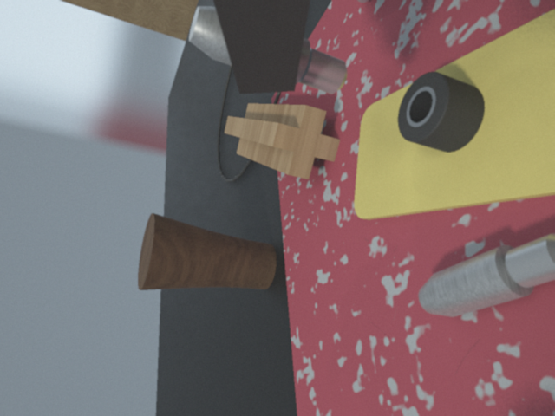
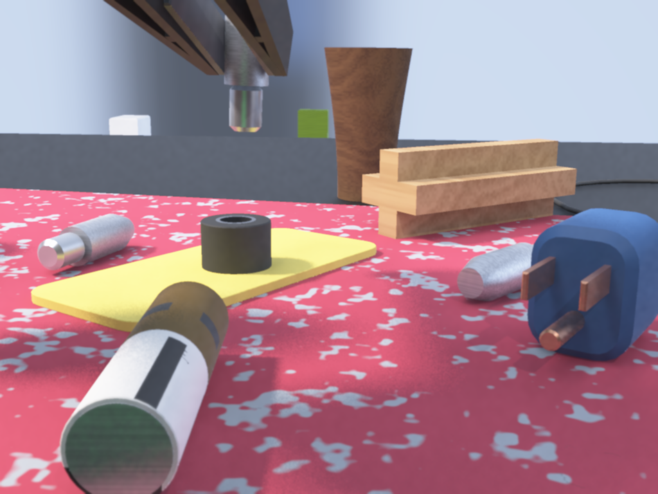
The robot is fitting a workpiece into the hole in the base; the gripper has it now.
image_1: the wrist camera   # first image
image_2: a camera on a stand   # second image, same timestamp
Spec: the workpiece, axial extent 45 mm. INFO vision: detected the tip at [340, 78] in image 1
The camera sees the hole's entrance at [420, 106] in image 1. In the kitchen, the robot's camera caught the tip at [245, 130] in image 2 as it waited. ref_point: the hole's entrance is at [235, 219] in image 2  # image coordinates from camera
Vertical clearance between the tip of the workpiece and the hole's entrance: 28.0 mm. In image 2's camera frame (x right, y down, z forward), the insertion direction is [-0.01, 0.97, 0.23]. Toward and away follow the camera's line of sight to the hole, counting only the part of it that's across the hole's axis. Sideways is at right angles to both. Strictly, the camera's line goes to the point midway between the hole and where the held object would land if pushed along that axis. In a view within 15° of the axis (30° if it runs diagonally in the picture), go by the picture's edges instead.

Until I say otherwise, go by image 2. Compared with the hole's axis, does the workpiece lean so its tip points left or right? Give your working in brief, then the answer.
Tip at [245, 130]
20 mm back along its center line: [246, 64]
If it were straight, that would be at [244, 64]
The difference has a component of 2.6 px right
At about 3.3 px/mm, that's 2.6 / 3.3 = 0.8 mm
Its tail end leans asin(0.8 / 20) = 2° that way, so its tip points left
Final answer: left
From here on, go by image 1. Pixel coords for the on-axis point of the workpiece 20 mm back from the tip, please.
[279, 56]
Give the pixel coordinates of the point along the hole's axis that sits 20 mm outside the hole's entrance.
[368, 89]
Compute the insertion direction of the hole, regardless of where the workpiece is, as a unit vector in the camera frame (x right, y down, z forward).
[0.90, 0.17, 0.40]
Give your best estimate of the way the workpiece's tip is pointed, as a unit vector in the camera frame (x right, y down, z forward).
[0.90, 0.21, 0.38]
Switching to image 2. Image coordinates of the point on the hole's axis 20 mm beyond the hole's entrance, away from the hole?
[234, 156]
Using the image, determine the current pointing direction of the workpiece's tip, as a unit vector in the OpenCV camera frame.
[-0.05, 0.97, 0.24]
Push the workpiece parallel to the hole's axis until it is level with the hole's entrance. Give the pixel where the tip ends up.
[246, 219]
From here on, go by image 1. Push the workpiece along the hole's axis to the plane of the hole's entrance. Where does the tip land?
[414, 103]
